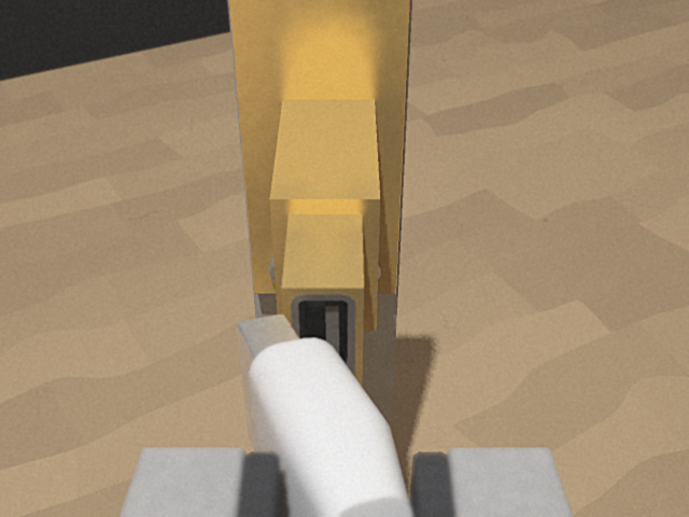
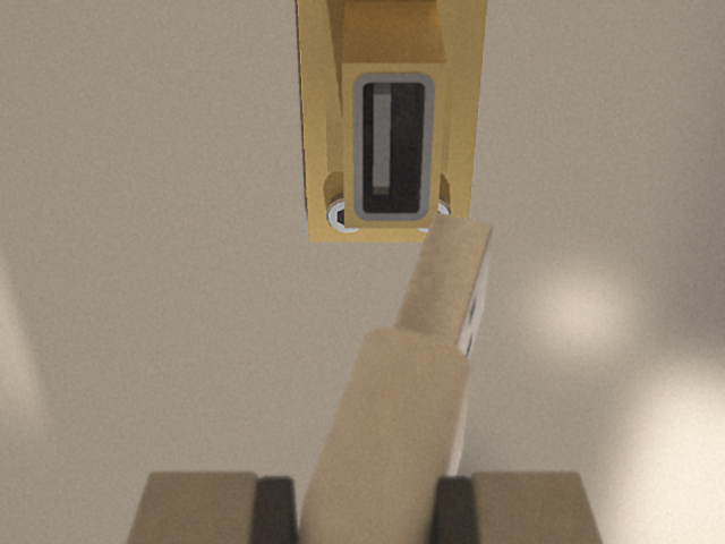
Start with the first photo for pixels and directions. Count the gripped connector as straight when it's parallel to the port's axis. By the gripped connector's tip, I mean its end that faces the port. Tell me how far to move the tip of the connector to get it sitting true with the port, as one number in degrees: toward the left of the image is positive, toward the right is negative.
-16.5°
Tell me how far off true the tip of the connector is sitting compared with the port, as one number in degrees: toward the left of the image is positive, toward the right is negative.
16.5°
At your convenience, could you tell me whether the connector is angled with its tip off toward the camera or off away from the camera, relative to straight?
Away
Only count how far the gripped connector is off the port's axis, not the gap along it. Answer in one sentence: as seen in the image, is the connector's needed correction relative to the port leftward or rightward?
Its needed correction is rightward.
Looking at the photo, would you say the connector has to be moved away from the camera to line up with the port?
Yes
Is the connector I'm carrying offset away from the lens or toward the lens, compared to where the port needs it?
It's offset toward the lens.
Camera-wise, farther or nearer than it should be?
Nearer
